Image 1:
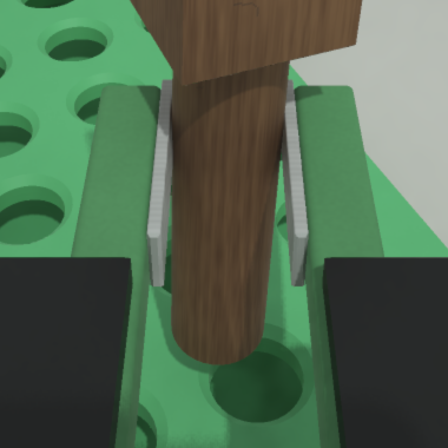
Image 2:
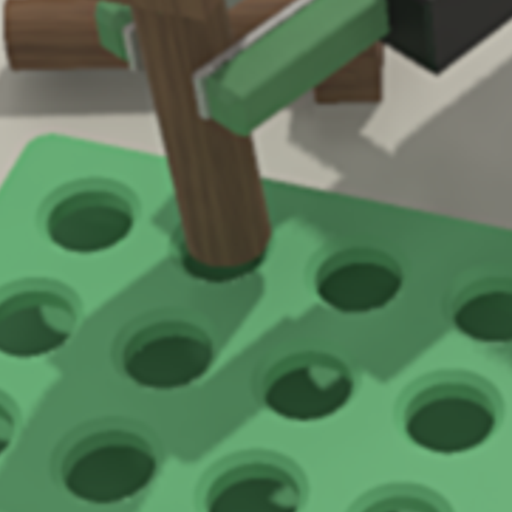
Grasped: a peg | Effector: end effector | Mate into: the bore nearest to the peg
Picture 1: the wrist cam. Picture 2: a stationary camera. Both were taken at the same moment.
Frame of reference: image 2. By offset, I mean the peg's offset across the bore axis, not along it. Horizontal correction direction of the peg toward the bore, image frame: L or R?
L

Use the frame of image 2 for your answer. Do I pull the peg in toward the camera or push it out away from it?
Push it out away from the camera, 8 mm.

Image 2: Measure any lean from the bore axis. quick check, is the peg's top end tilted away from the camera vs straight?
yes

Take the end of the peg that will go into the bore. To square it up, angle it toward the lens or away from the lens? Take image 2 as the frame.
Away from the lens
